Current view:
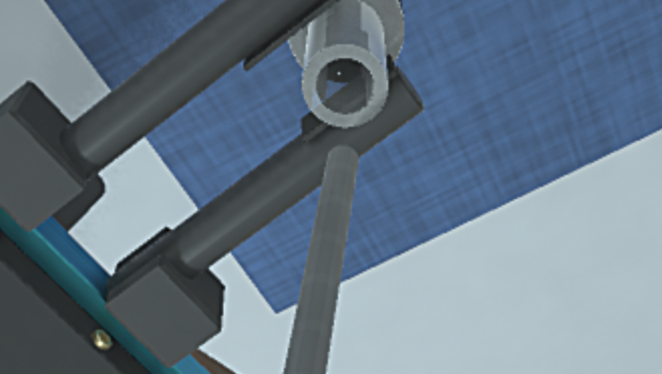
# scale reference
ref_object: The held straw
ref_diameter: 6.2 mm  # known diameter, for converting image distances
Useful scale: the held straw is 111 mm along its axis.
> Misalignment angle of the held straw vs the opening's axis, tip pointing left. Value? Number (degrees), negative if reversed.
-4

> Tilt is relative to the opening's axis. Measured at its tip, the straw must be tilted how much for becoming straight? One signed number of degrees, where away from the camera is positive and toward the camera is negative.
+4°

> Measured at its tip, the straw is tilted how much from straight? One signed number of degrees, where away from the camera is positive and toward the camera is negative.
-4°

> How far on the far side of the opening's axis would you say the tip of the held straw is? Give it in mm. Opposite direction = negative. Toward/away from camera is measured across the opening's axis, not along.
14.3

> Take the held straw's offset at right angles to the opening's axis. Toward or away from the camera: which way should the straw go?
Toward the camera

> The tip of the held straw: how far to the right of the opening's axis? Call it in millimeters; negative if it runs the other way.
-0.2

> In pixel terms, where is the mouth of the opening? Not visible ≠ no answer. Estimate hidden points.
(345, 86)

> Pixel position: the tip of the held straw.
(343, 159)

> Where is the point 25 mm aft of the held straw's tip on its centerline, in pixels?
(331, 224)

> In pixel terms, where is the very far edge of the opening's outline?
(344, 114)

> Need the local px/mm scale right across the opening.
5.3

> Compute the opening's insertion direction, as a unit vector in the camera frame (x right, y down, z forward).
[-0.04, -0.55, 0.83]

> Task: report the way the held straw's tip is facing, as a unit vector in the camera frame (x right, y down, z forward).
[0.04, -0.60, 0.80]

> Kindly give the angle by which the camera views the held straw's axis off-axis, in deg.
27 deg

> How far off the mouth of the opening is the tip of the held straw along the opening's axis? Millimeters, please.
1.3 mm

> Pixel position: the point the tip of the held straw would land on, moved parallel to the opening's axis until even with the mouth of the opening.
(343, 157)
